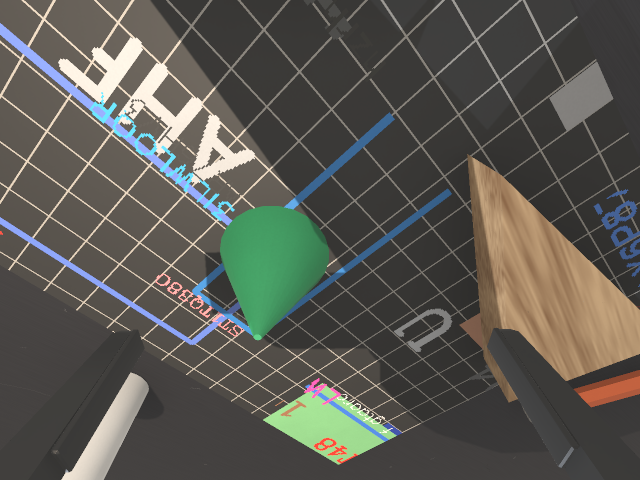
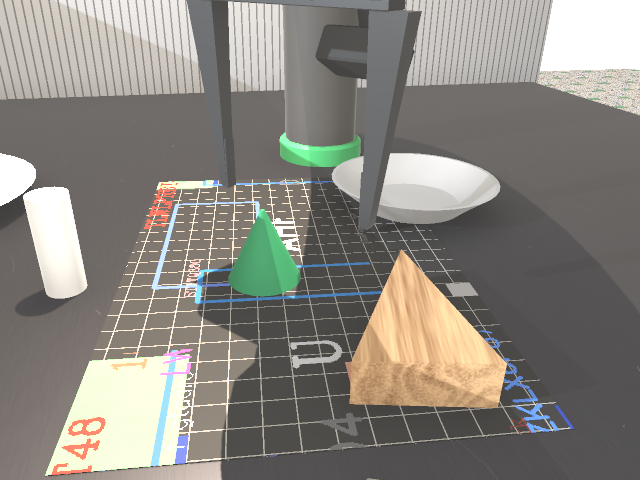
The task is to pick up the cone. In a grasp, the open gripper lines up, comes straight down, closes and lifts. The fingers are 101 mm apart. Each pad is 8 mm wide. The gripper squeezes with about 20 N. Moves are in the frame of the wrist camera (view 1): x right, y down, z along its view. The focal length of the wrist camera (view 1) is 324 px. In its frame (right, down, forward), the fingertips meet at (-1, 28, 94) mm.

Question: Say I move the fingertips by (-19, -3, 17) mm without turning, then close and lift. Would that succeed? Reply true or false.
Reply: true

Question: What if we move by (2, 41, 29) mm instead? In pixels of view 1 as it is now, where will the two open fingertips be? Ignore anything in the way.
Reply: (190, 422) and (455, 420)

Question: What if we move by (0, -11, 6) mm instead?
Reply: (152, 296) and (479, 295)
